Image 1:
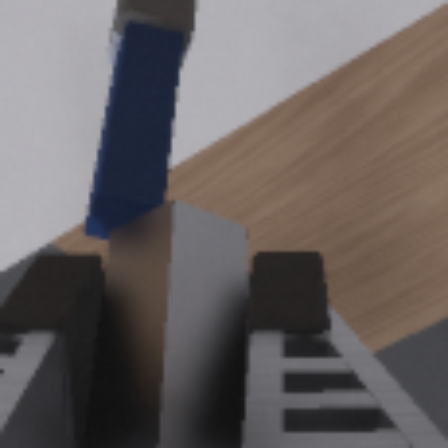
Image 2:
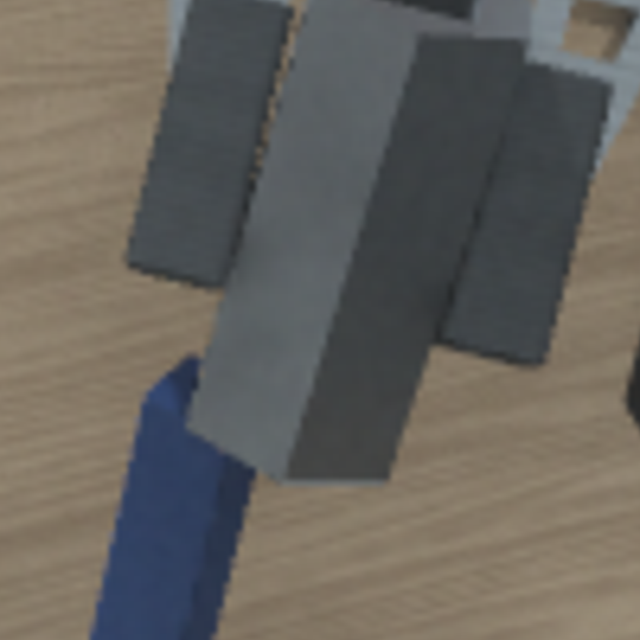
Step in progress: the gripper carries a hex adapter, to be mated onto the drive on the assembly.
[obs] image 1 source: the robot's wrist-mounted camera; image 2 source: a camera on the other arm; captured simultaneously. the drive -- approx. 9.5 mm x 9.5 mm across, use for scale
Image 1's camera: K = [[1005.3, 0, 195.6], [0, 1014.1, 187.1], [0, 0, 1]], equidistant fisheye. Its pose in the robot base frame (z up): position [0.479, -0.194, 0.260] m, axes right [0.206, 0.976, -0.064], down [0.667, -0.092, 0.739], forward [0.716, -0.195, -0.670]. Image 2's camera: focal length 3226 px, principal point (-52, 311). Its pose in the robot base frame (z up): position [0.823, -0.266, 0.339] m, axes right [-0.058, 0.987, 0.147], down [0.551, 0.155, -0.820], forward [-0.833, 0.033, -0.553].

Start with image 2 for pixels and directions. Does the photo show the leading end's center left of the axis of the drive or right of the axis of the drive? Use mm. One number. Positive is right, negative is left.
7.8
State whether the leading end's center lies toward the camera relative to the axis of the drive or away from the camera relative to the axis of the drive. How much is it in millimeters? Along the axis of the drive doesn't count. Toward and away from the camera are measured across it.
toward, 5.1 mm
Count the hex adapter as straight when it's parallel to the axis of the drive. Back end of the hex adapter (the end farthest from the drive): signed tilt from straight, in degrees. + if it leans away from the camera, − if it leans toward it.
8°
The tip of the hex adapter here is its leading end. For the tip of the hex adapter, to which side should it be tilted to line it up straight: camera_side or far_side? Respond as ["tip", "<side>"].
["tip", "far_side"]
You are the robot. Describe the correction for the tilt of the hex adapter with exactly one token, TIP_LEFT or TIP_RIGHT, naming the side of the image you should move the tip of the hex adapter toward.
TIP_RIGHT
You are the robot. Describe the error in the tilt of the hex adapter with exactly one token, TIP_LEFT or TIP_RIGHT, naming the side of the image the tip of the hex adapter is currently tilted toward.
TIP_LEFT
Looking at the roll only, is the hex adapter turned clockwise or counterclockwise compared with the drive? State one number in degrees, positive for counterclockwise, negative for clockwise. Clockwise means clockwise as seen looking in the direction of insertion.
21
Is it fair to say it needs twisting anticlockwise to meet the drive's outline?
No
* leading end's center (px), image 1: (181, 255)
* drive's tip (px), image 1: (123, 221)
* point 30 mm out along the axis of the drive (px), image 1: (96, 414)
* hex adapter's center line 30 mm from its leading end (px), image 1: (171, 432)
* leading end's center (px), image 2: (289, 432)
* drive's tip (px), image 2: (210, 395)
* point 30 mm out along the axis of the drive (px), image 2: (276, 117)
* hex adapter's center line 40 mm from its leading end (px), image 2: (412, 29)
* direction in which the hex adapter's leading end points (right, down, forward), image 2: [-0.21, 0.87, 0.44]
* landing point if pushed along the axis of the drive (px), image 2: (285, 446)
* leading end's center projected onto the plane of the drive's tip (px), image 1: (181, 246)
